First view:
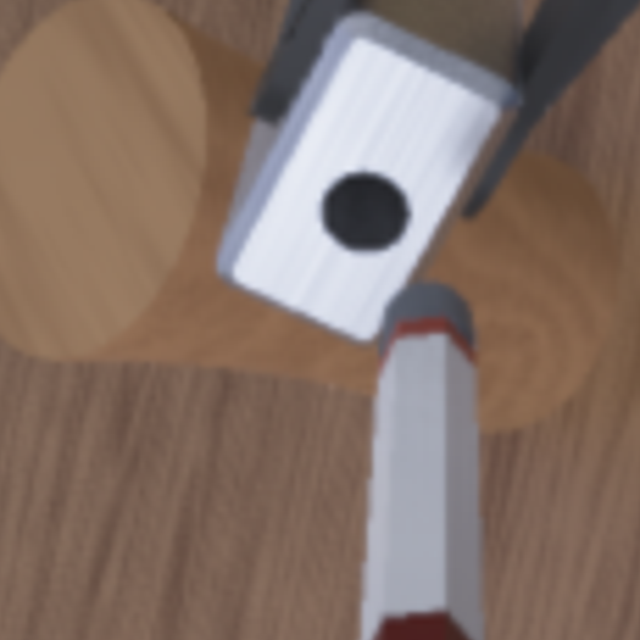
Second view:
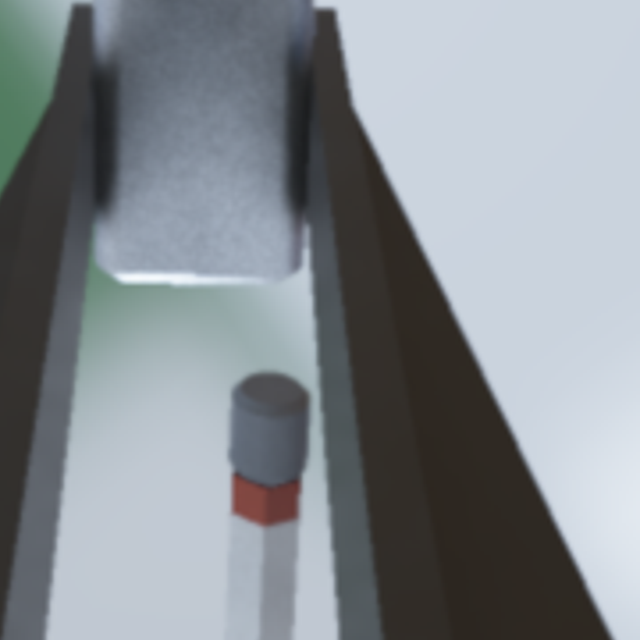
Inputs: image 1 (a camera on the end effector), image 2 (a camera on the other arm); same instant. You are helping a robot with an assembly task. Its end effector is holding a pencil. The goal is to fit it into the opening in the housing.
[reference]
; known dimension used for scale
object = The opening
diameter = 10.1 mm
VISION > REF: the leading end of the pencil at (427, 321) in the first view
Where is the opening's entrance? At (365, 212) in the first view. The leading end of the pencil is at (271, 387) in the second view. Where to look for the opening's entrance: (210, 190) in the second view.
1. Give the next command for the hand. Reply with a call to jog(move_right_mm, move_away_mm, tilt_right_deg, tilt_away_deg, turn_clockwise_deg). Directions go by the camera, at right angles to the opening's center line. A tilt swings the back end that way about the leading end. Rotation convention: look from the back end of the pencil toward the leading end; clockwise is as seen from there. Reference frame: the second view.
jog(-7.6, 2.8, 1, 8, 0)
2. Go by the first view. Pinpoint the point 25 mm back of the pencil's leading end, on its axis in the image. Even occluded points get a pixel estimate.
(426, 415)
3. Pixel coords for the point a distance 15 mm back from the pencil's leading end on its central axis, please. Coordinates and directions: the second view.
(265, 504)
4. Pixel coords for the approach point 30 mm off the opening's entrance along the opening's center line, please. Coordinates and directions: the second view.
(206, 411)
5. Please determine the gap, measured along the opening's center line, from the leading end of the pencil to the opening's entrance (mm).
24.2
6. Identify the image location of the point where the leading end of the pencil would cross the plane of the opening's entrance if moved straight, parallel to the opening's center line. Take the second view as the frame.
(278, 205)
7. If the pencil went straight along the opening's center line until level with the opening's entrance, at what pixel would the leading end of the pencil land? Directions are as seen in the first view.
(438, 220)
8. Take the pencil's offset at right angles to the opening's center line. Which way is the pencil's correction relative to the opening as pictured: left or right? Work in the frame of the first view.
Left
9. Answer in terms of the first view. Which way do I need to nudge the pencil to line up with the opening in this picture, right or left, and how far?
Left, 8.1 mm
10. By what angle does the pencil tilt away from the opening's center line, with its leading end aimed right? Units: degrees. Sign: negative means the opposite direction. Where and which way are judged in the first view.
-1
